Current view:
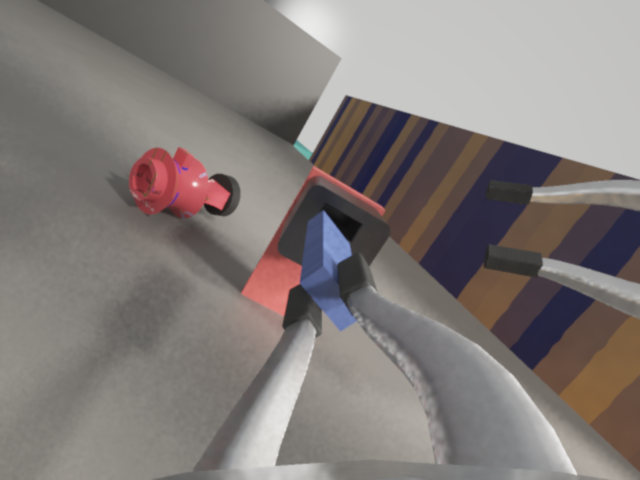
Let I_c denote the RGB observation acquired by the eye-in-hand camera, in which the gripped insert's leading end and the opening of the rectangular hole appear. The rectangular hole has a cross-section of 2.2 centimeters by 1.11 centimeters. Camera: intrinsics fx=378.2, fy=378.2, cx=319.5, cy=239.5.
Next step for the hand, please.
Turn the gripped insert 23° counterclockwise, as seen from its tail end. Shift the gripped insert 6 mm right and 3 mm down in the image. Then guide it straight in.
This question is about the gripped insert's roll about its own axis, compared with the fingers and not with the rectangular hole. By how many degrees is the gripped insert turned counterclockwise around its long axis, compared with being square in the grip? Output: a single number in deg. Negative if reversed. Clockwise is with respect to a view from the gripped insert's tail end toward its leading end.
6
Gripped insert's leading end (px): [328, 232]
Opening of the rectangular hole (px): [338, 223]
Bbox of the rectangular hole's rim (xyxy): [314, 203, 361, 242]
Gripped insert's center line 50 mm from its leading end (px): [331, 279]
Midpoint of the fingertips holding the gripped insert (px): [329, 280]
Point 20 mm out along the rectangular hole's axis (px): [340, 233]
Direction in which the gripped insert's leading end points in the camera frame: [0.01, -0.31, 0.95]
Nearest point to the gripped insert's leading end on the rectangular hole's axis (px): [341, 239]
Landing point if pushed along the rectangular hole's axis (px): [327, 217]
